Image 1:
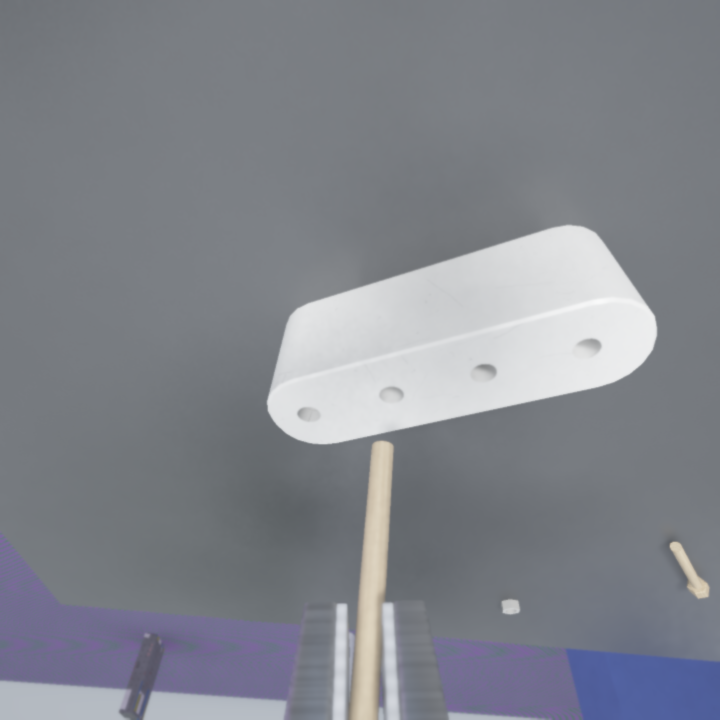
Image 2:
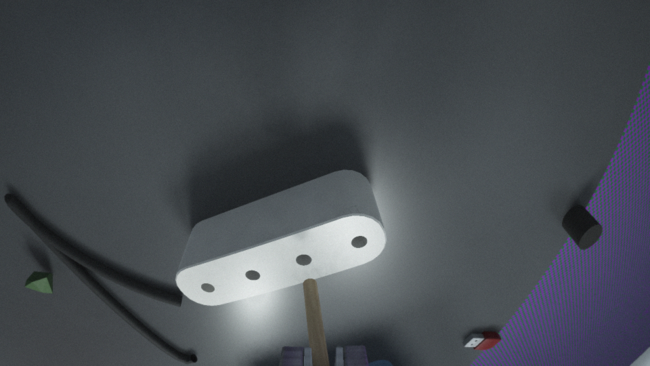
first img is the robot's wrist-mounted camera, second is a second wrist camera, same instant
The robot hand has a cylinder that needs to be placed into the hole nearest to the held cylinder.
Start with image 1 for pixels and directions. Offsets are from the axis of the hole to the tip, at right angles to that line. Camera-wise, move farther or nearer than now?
Nearer
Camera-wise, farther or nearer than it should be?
Farther
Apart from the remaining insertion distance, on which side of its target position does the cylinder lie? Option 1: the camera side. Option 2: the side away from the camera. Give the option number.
2
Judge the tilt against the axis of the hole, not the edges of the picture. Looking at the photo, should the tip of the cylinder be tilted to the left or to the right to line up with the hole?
To the left.
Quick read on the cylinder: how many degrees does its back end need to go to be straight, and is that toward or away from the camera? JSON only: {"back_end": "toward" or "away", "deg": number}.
{"back_end": "toward", "deg": 7}
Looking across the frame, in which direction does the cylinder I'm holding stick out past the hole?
To the left.
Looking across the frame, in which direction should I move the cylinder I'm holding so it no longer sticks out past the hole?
To the right.
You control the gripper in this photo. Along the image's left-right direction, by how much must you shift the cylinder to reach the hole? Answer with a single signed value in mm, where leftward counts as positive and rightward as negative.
-2.1 mm
